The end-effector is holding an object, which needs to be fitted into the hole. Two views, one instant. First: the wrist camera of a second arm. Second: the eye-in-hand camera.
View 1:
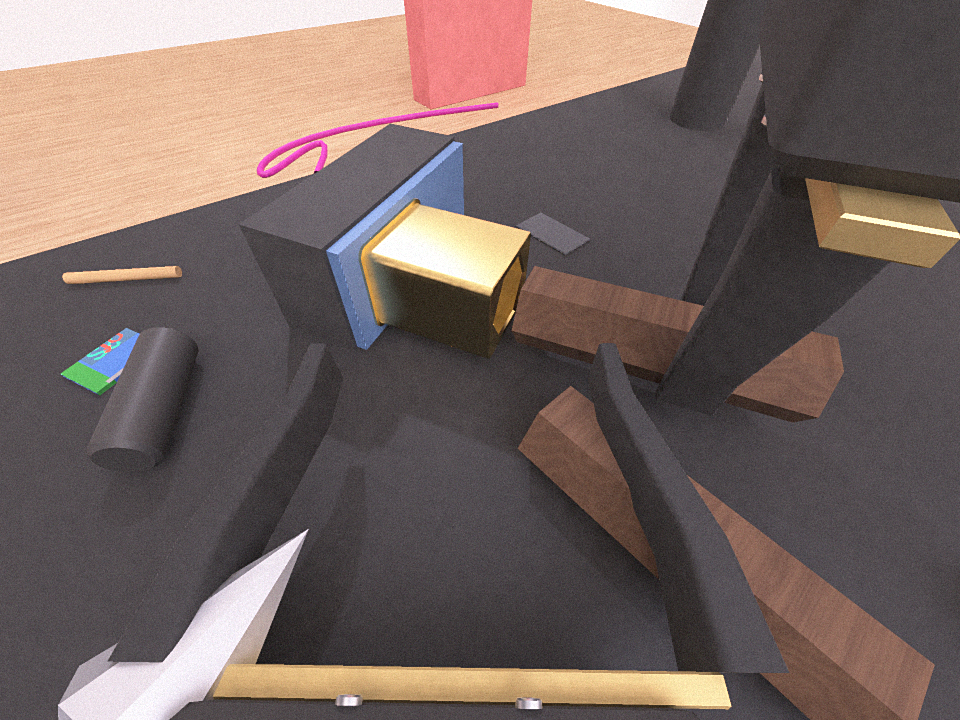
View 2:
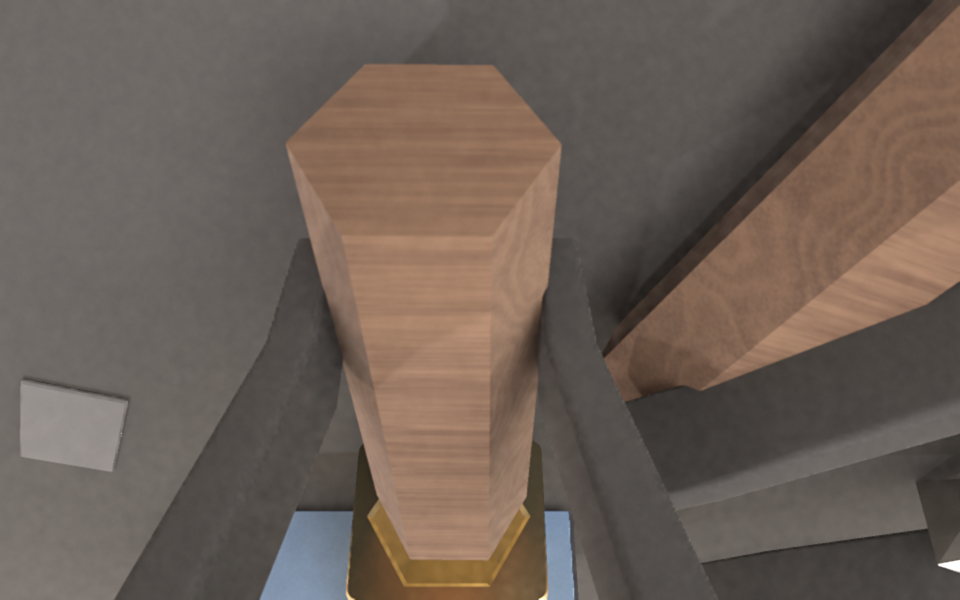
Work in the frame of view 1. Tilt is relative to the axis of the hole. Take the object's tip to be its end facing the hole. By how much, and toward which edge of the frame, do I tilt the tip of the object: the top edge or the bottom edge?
2° toward the top edge
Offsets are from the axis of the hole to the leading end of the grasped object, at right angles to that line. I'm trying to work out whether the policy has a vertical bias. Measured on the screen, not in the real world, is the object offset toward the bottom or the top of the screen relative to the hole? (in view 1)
Bottom
